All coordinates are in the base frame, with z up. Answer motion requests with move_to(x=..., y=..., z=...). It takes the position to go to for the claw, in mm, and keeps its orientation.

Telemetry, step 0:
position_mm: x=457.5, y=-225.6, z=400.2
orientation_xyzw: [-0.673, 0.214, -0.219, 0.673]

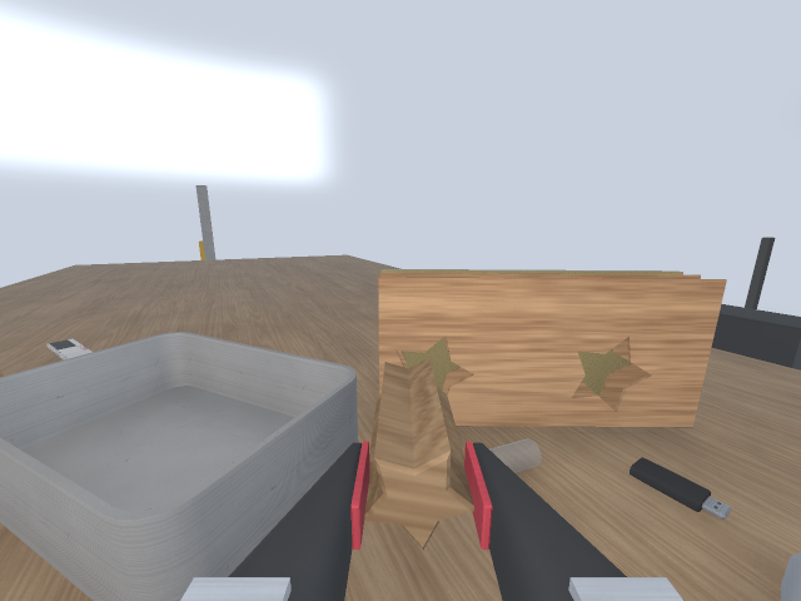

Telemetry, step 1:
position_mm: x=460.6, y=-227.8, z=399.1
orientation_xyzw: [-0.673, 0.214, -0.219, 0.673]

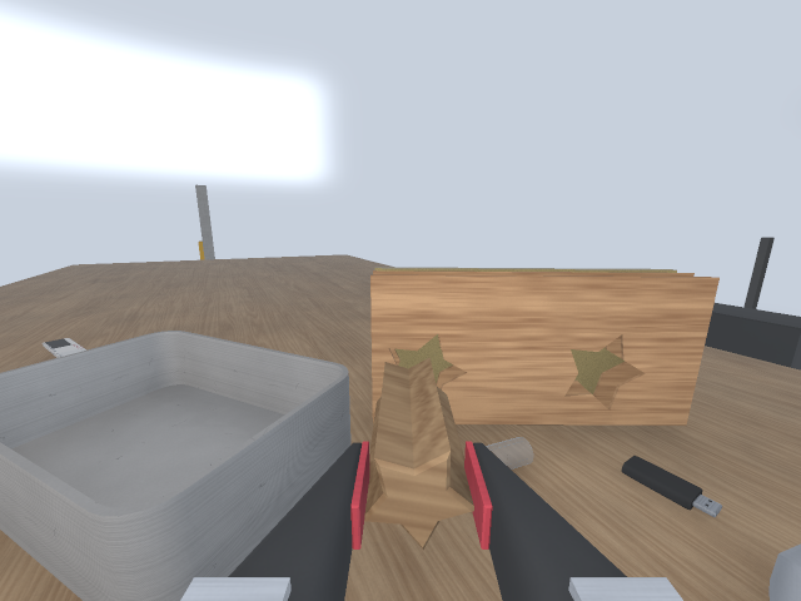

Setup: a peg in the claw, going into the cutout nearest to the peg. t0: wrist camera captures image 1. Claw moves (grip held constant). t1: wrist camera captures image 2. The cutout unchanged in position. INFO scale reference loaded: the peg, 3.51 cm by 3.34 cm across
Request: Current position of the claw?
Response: x=460.6, y=-227.8, z=399.1
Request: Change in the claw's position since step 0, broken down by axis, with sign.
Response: x=3.1, y=-2.2, z=-1.1
